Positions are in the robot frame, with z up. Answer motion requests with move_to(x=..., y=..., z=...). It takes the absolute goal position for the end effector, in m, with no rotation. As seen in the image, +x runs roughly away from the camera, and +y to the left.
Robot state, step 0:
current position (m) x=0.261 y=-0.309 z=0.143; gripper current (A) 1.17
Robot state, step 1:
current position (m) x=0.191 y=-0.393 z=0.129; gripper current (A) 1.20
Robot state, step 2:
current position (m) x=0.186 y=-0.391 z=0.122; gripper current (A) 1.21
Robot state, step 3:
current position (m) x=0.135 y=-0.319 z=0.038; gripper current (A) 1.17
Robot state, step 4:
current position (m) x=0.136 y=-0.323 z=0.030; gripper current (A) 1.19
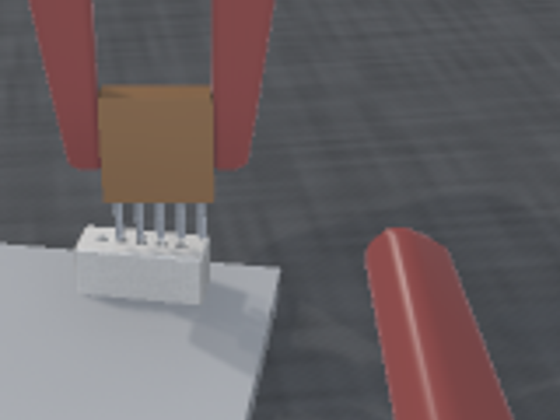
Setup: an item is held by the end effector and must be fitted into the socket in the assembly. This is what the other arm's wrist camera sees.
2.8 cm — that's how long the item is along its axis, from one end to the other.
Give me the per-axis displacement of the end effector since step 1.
x=-0.055 y=0.070 z=-0.099

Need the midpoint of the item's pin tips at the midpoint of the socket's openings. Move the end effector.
move_to(x=0.138, y=-0.320, z=0.028)
